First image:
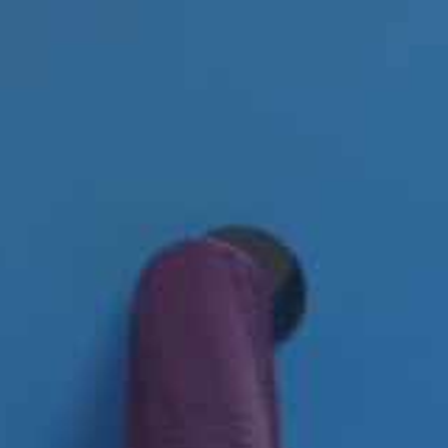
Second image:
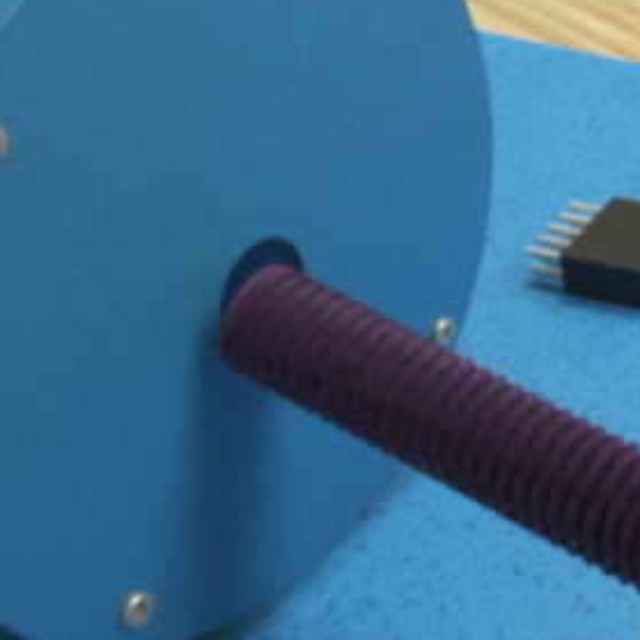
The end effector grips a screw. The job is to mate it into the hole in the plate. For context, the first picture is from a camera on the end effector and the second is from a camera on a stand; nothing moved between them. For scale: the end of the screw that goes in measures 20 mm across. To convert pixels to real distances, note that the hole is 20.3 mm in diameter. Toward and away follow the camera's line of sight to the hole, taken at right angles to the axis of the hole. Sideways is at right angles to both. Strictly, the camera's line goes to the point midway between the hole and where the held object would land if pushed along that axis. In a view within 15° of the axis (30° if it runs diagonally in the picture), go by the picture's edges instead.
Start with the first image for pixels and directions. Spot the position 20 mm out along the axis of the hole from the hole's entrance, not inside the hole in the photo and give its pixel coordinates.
x=240, y=324
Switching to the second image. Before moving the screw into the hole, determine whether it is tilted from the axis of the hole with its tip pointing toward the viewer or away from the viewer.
Toward
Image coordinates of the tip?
x=256, y=315
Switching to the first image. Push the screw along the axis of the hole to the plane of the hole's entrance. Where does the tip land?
x=200, y=294
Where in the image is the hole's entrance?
x=237, y=295
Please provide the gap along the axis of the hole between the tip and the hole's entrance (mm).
4
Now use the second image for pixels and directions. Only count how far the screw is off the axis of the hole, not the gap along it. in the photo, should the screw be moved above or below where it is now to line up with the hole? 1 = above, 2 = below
1
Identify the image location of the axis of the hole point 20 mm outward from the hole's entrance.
x=350, y=321
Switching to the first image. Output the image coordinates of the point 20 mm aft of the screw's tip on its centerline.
x=200, y=360
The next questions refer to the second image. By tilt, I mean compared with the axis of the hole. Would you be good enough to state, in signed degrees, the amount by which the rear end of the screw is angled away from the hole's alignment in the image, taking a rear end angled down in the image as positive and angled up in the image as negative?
+9°
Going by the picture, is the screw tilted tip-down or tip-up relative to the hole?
tip-up
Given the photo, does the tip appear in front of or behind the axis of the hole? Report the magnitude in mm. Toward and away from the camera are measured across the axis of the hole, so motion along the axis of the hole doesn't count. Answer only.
4 mm in front
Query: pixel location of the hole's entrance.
x=263, y=294
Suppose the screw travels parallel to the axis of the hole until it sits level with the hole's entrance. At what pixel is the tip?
x=241, y=310
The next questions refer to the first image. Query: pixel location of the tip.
x=200, y=299
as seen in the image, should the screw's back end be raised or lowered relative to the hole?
it should be raised.
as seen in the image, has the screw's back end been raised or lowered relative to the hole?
it's been lowered.
